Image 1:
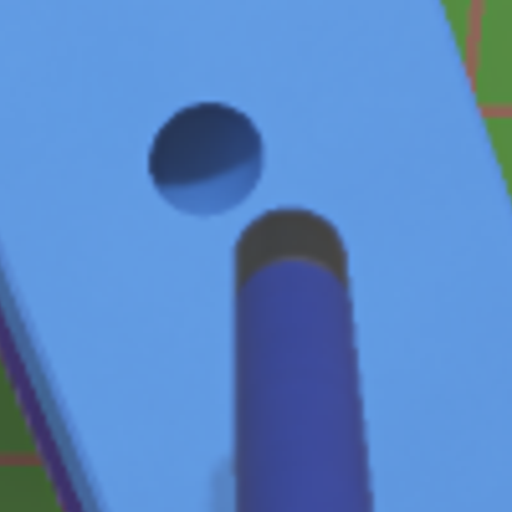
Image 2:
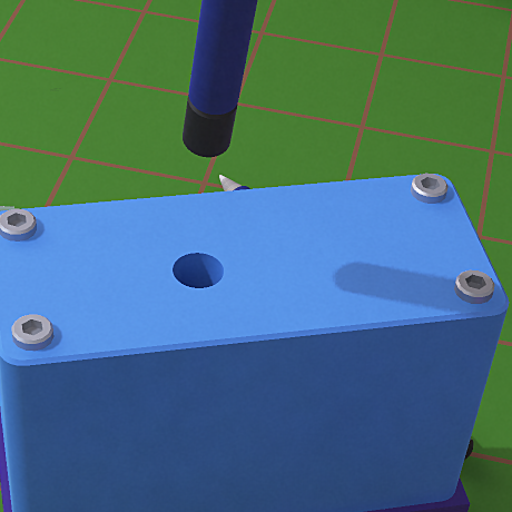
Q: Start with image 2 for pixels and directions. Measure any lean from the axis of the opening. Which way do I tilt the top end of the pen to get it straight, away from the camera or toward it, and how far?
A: Away from the camera, 12.2 degrees
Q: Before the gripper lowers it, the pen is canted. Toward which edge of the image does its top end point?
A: Right
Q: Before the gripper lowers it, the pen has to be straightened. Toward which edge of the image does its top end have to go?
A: Left
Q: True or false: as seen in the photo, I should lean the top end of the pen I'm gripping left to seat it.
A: True
